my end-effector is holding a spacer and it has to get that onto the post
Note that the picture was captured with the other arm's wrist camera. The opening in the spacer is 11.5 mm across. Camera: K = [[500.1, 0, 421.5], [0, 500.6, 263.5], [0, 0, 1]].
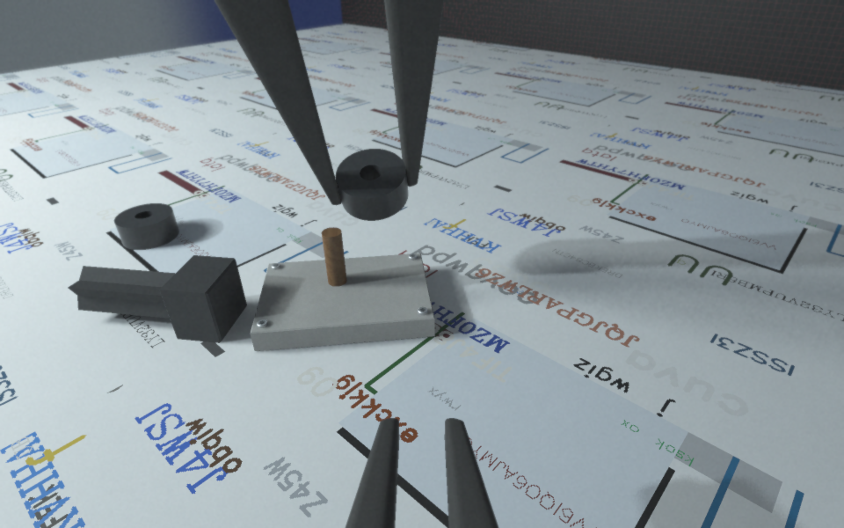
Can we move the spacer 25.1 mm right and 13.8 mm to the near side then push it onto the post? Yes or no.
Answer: No. That move goes the wrong way. Tilt the spacer's top 6 degrees right and 20 degrees to the far side, pivoting on its bottom. Shift the spacer 25.1 mm left and 13.8 mm to the near side. Then slide it straight on.
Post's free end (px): (331, 232)
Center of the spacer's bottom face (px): (374, 195)
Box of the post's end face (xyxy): [321, 227, 341, 237]
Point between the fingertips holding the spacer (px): (373, 189)
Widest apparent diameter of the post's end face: 20 px
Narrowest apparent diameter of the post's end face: 10 px
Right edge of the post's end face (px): (341, 231)
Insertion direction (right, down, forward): [0.01, 0.84, 0.54]
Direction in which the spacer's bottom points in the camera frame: [0.05, 0.59, 0.81]
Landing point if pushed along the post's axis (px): (376, 216)
